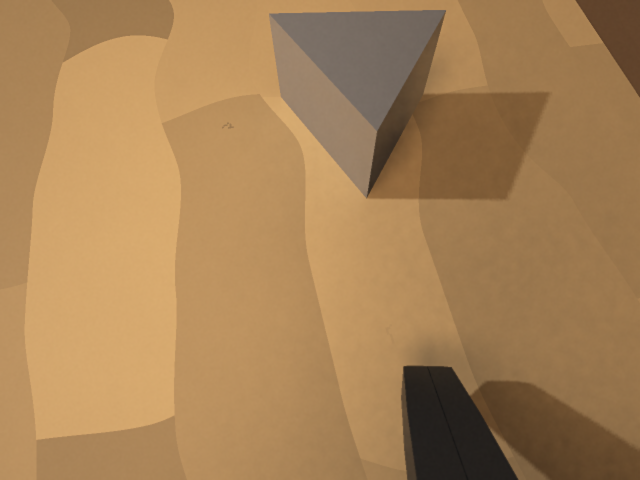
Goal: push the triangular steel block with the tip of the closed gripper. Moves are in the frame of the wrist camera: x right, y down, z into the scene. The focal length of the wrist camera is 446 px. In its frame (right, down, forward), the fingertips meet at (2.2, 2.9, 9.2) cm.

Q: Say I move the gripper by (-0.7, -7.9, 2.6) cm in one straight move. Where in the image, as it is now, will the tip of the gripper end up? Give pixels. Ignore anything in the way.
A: (375, 48)

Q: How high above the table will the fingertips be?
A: 2.2 cm

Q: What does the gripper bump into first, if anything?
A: The triangular steel block

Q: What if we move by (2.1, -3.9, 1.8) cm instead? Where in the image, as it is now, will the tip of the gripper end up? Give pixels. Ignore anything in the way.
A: (492, 196)
